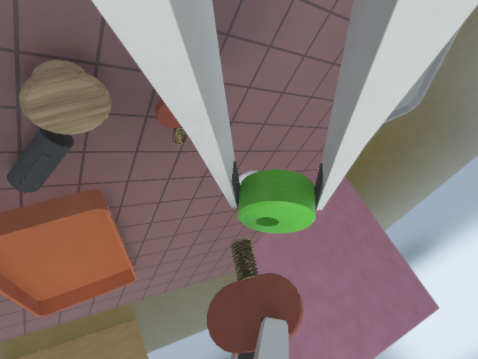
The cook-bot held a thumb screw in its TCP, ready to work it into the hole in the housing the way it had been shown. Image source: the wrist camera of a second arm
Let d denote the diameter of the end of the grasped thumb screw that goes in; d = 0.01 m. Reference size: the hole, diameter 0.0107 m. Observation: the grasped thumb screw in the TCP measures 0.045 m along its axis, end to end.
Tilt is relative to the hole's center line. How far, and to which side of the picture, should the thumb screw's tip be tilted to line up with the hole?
15° to the right

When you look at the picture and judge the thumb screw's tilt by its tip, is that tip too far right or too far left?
The tip is too far left.

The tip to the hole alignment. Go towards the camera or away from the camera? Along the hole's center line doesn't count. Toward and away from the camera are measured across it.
towards

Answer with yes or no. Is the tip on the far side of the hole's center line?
yes
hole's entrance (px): [267, 221]
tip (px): [240, 242]
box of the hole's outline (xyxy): [255, 217, 279, 226]
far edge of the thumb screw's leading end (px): [241, 246]
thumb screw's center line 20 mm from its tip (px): [249, 285]
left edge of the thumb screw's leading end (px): [230, 244]
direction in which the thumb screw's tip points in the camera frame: [-0.24, -0.86, 0.45]
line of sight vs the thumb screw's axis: 69 deg
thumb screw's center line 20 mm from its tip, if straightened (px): [237, 287]
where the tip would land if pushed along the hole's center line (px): [242, 225]
